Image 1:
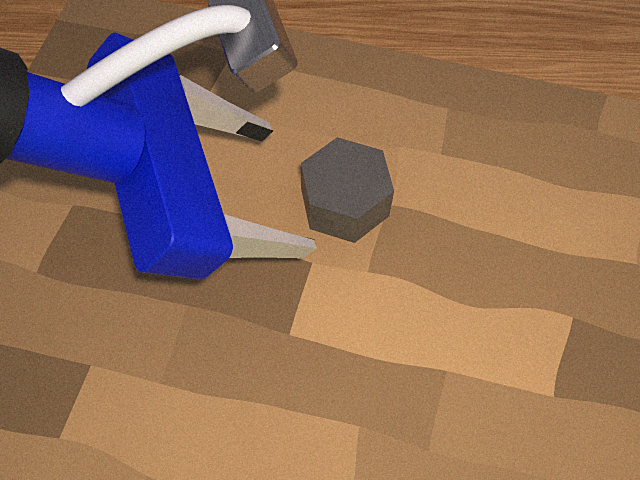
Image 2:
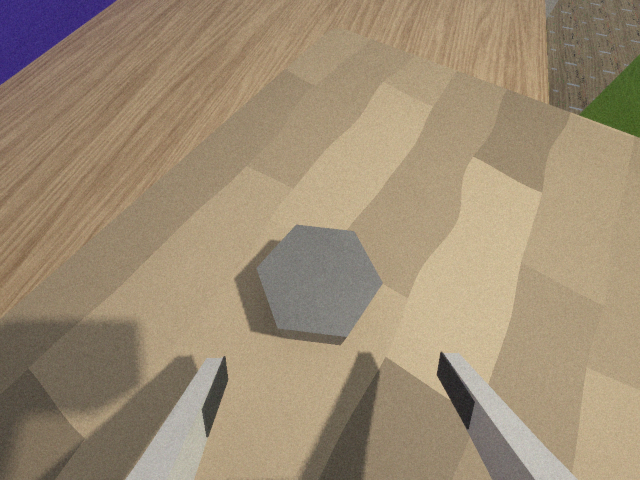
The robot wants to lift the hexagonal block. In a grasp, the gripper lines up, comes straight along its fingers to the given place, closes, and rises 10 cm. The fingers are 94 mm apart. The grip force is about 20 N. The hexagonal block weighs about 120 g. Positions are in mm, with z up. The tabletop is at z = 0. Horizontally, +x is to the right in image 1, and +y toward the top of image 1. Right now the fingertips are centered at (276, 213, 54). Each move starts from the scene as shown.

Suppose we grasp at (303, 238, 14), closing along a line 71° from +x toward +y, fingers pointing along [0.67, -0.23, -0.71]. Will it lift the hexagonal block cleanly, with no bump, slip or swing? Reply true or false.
true

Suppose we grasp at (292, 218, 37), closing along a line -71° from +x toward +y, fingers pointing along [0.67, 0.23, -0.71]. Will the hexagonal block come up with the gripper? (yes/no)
no

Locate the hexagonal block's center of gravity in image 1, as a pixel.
(345, 190)

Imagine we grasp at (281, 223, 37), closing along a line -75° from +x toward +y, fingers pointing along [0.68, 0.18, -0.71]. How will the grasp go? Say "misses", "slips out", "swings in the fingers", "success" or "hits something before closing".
misses

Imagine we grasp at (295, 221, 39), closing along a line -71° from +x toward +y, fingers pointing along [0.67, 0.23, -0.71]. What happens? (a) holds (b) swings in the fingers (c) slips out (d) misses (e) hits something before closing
c

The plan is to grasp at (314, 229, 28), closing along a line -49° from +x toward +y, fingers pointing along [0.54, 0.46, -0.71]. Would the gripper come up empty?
No.

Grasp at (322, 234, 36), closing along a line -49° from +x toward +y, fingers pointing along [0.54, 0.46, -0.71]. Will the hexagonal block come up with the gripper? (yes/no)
yes

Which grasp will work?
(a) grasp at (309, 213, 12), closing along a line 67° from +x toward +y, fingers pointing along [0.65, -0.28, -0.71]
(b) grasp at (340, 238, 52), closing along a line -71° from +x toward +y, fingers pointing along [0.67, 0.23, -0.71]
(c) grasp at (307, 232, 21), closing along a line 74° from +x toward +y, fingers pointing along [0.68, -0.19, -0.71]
(c)

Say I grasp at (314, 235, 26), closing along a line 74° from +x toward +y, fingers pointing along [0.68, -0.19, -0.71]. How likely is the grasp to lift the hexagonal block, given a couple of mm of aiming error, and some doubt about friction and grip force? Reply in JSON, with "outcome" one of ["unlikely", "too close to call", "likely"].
{"outcome": "likely"}

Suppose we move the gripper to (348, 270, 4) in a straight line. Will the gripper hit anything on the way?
Yes.

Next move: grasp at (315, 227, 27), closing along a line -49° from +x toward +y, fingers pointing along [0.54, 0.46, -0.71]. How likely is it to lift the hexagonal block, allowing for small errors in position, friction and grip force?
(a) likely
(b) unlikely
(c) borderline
a

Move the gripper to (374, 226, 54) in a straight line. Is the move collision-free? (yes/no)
yes
